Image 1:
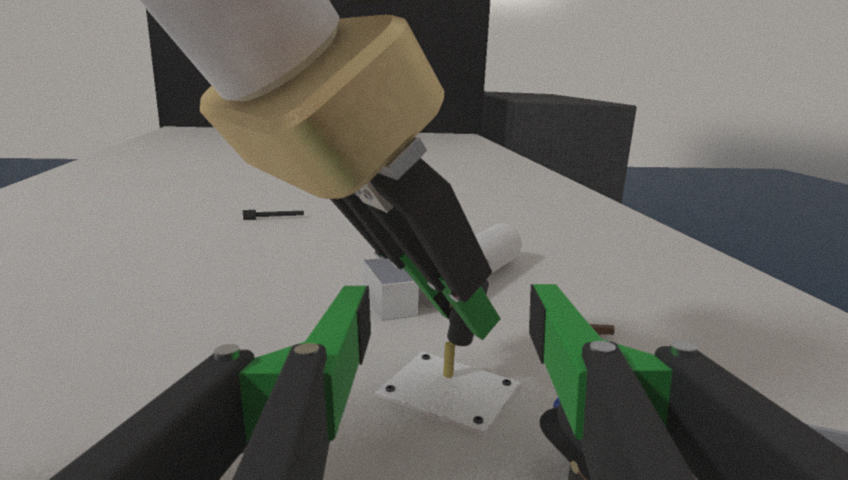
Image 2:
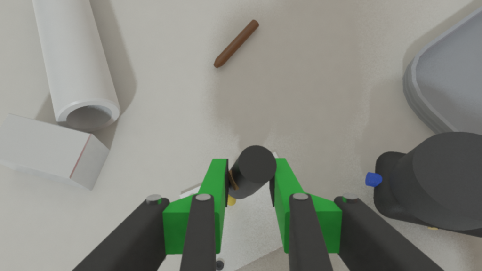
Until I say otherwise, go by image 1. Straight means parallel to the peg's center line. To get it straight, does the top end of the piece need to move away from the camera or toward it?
Away
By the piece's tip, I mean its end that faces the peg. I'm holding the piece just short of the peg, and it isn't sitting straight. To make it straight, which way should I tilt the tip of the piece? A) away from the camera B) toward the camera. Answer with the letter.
B
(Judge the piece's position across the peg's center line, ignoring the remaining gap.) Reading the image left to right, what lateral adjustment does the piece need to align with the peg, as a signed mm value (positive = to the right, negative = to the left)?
-4.8 mm
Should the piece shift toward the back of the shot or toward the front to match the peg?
Toward the back
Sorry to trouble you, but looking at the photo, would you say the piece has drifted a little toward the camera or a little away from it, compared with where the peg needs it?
toward
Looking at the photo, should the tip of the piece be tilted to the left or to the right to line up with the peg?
To the right.
